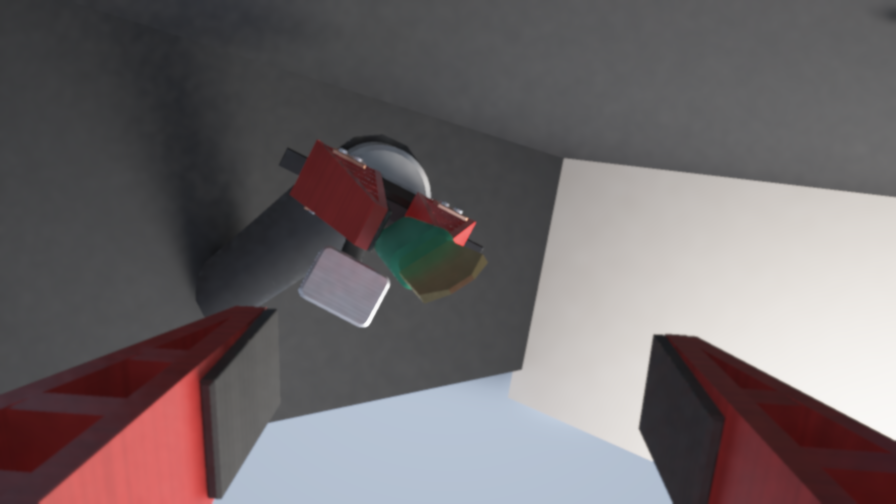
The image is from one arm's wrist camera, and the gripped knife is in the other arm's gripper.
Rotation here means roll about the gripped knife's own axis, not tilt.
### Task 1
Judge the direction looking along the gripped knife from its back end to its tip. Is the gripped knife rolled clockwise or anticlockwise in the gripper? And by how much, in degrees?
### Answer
Anticlockwise, 32°
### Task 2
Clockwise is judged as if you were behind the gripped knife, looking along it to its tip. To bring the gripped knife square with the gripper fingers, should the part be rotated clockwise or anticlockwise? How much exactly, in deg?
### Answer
Clockwise, 32°
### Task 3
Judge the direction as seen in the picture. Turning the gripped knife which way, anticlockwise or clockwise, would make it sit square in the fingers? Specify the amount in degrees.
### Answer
Anticlockwise, 32°
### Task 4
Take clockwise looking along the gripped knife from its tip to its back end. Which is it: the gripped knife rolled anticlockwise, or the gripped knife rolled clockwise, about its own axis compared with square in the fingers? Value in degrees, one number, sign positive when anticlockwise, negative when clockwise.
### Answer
-32
